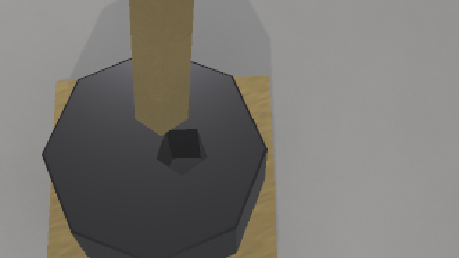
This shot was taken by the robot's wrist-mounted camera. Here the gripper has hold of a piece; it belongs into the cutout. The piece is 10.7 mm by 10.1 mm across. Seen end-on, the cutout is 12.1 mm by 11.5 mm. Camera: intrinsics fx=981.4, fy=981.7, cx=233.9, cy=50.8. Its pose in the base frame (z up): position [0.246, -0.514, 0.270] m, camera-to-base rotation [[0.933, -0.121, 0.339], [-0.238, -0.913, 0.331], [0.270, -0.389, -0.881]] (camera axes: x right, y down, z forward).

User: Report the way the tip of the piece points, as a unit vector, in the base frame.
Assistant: [0.17, -0.16, -0.97]

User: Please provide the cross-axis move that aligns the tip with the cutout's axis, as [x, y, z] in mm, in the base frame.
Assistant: [2.8, 2.3, 0.6]

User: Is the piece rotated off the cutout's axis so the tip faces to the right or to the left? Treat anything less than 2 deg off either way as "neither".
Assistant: left

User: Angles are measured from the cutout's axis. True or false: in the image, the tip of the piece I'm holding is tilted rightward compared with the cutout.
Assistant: False

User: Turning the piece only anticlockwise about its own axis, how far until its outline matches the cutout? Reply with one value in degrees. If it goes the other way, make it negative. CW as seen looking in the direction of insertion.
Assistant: 0.0

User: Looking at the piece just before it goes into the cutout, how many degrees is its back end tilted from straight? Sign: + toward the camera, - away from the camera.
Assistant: -6.0°

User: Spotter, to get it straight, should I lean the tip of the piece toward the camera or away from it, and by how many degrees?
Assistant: Away from the camera, 6.0°

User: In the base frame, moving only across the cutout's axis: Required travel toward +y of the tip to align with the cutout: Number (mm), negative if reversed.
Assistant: 2

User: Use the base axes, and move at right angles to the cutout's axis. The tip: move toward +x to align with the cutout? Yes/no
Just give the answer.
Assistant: yes

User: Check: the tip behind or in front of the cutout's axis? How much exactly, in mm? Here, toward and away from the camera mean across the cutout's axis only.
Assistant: in front, 2 mm

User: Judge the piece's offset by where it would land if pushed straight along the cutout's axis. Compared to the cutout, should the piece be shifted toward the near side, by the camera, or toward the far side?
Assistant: Toward the far side, 2 mm.

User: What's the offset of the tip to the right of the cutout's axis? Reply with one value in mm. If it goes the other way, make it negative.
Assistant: -3

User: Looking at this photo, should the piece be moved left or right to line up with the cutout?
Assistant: It should be moved right.
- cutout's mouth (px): (181, 150)
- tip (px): (161, 111)
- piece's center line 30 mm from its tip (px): (161, 34)
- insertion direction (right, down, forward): [0.00, 0.40, 0.92]
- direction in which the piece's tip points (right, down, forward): [-0.07, 0.51, 0.86]
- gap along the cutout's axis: 35 mm
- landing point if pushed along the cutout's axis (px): (172, 161)
